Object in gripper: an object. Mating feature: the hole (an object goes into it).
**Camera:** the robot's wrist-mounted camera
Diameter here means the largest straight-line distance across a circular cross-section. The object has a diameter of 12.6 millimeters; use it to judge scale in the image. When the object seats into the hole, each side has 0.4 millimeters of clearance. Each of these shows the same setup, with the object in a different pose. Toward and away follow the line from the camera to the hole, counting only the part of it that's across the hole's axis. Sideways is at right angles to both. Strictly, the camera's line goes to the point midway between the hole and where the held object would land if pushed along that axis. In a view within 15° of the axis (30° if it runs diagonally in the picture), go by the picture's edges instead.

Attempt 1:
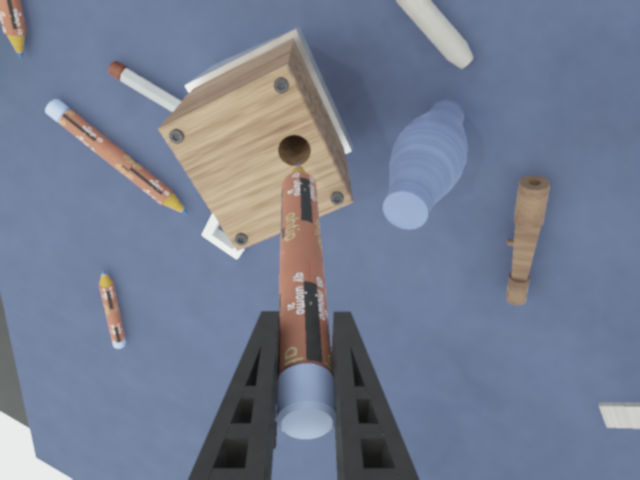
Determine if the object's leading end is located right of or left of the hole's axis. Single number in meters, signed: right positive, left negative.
+0.0019
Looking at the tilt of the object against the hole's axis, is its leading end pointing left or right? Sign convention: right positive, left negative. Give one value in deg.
-2.5
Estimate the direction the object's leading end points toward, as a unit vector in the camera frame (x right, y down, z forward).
[-0.05, -0.58, 0.81]
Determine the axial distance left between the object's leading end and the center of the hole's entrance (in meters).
0.0098 m

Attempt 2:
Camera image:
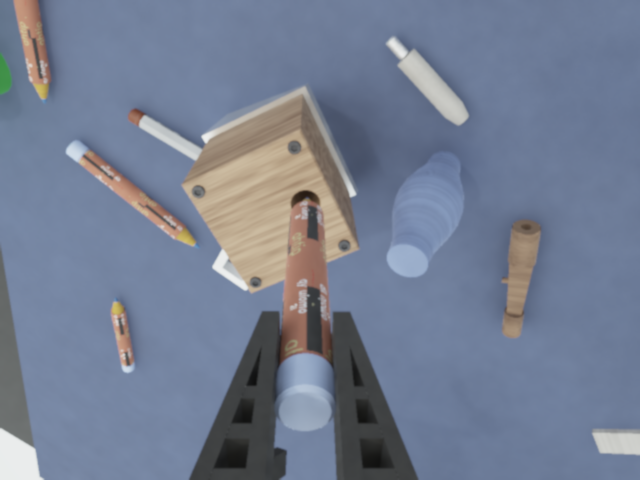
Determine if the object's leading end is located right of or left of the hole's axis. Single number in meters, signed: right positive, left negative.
+0.0006
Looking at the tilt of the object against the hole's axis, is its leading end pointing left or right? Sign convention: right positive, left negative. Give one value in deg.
0.0
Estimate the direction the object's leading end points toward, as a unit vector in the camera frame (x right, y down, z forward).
[-0.02, -0.45, 0.90]
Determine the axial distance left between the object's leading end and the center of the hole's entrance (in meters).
0.0164 m

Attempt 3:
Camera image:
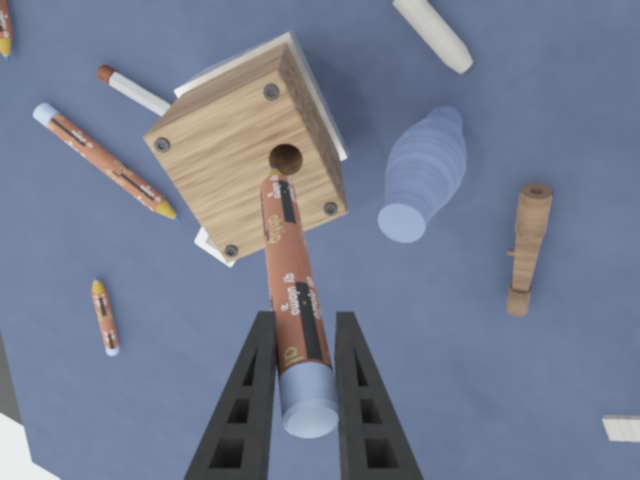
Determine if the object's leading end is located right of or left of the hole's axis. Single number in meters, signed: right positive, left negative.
-0.0042
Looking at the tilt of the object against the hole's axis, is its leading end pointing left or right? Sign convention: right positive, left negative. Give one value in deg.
-8.2
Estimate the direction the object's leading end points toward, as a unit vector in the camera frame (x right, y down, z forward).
[-0.14, -0.57, 0.81]
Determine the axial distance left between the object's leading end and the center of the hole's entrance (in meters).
0.0003 m

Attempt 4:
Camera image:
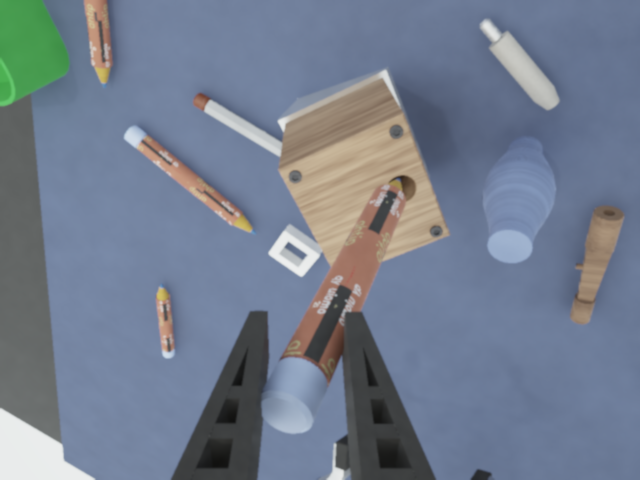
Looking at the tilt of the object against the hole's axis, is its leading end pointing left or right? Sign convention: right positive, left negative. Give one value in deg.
+20.0
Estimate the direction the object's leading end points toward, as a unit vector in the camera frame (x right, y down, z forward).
[0.33, -0.52, 0.79]
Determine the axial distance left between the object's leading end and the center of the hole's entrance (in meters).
0.0227 m

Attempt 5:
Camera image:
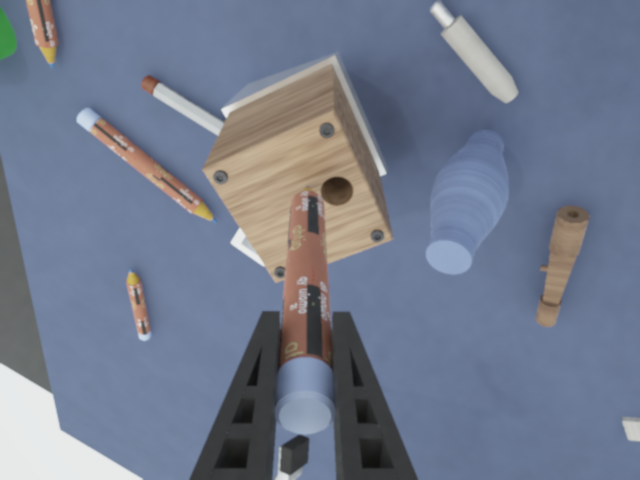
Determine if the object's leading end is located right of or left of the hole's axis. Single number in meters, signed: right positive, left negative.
-0.0119
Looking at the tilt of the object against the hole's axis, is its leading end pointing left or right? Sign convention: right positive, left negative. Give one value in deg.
-1.4
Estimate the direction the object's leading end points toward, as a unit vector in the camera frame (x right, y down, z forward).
[-0.02, -0.50, 0.87]
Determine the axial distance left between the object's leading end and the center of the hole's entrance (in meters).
0.0013 m

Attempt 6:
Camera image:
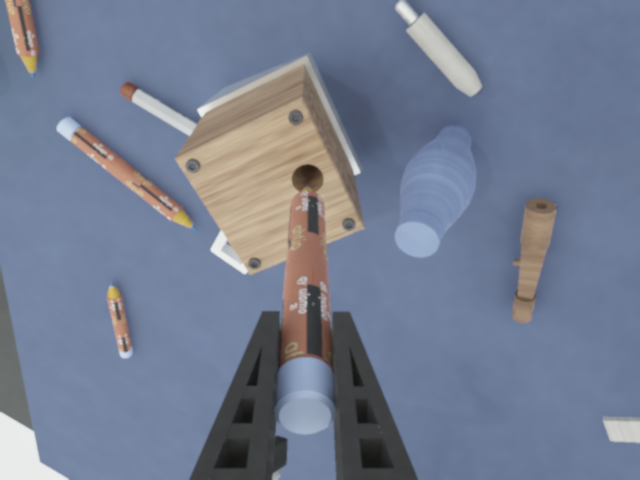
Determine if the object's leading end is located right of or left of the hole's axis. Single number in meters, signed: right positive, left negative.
0.0000
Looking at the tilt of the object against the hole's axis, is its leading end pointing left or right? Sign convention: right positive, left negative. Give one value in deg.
0.0
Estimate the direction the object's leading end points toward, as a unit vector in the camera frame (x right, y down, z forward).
[-0.02, -0.50, 0.87]
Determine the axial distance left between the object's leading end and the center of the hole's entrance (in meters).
0.0079 m

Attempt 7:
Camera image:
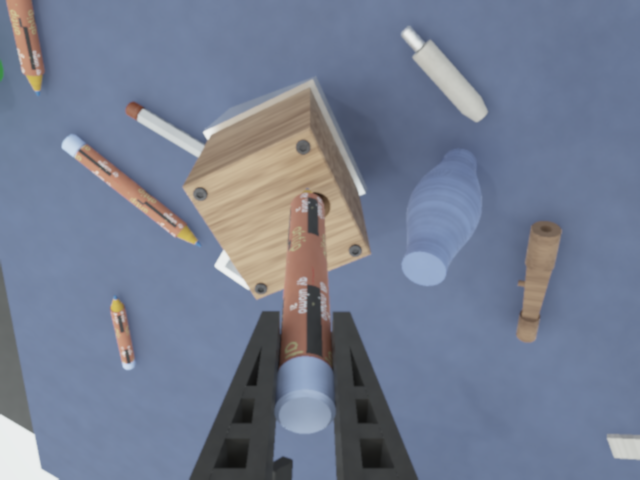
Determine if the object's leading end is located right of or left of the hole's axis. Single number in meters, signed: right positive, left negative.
-0.0029
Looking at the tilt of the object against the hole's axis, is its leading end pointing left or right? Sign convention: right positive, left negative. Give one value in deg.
0.0
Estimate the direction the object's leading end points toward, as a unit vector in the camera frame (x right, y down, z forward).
[-0.02, -0.49, 0.87]
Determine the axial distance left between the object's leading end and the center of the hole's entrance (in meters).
0.0029 m

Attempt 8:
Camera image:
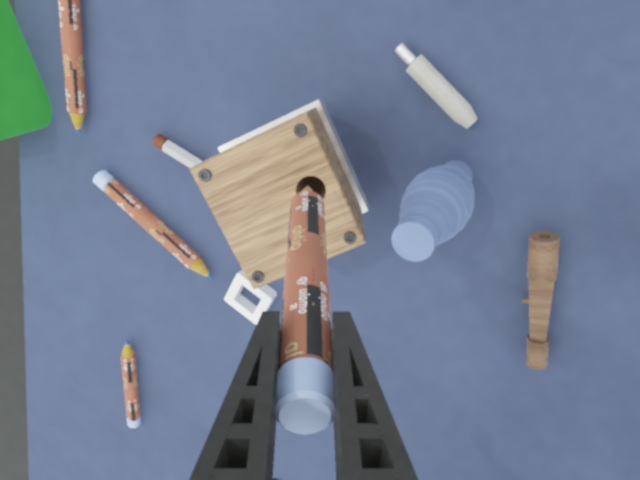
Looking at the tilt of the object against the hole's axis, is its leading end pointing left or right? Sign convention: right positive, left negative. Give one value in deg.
-3.7
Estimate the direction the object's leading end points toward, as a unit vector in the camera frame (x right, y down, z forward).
[-0.02, -0.50, 0.87]
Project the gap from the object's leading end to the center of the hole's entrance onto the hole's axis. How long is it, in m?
Can't tell exactly from nearly end-on: roughly 0.0090 to 0.0320 m. A look from the side would settle it.
